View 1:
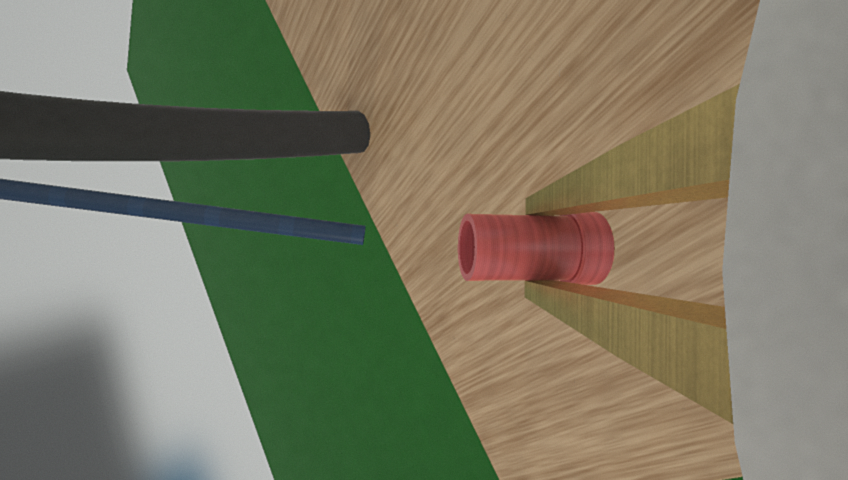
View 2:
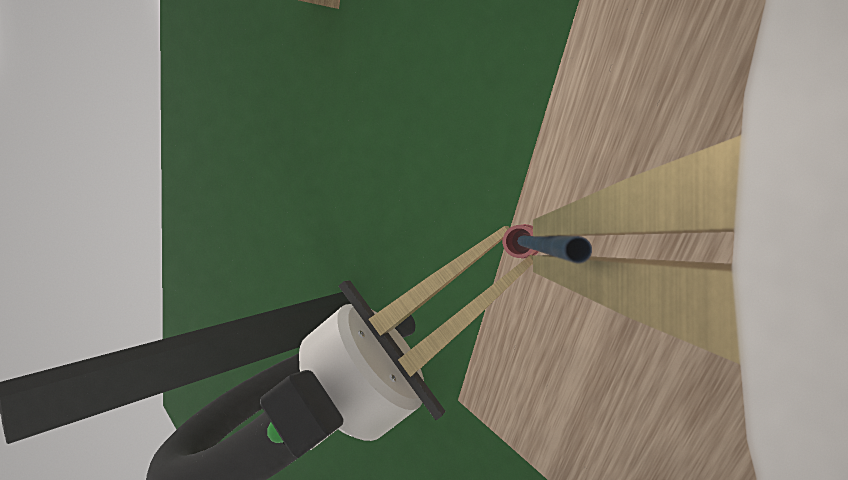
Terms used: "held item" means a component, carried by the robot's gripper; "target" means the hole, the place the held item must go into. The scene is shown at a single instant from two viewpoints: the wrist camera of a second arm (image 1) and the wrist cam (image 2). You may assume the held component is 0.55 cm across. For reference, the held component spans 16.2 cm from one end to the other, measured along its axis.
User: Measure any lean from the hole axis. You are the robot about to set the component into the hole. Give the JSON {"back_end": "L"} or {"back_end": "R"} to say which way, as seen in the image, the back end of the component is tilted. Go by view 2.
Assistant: {"back_end": "R"}
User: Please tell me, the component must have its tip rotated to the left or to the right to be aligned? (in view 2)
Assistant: To the right.
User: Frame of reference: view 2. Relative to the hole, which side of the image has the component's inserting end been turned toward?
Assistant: Left
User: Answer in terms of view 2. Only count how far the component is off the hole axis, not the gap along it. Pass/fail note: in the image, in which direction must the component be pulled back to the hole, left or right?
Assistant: Left
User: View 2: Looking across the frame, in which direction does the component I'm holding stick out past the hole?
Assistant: To the right.
